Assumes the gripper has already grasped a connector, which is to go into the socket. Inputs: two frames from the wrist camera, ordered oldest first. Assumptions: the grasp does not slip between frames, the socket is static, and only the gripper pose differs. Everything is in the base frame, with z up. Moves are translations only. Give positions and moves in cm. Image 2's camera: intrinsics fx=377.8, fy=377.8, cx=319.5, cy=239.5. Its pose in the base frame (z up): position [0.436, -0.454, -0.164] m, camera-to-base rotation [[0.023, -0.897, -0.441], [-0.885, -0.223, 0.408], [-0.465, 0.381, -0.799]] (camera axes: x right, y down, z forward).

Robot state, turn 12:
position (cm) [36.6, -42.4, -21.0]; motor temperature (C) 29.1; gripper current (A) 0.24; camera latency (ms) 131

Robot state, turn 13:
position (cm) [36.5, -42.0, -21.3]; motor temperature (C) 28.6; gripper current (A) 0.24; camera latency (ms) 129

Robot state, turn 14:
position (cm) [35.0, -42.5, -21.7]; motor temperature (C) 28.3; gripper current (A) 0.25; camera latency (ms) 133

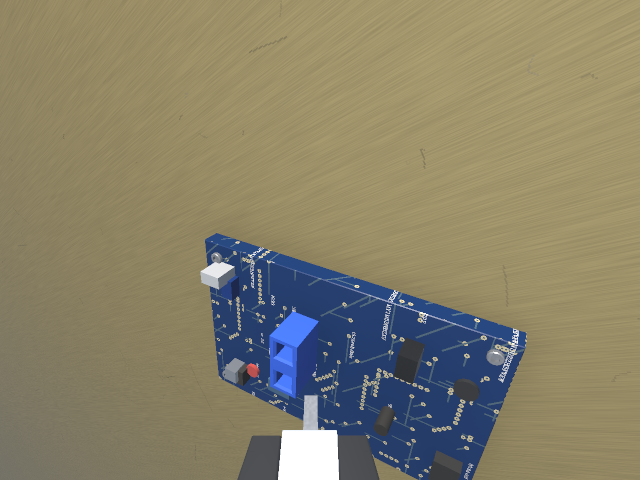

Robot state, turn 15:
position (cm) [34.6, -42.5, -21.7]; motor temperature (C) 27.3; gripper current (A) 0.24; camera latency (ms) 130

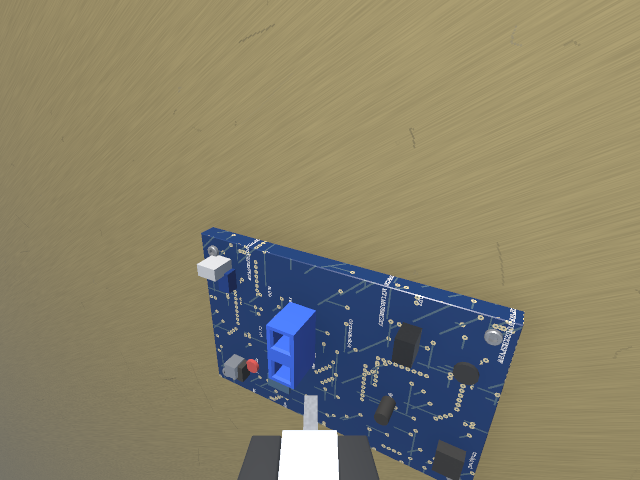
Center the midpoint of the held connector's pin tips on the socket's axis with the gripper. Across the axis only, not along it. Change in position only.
[0.7, 1.5, 0.0]
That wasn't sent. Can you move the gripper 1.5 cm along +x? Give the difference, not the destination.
[1.5, 0.0, 0.0]
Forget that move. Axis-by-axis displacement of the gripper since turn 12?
[-2.0, -0.1, -0.7]
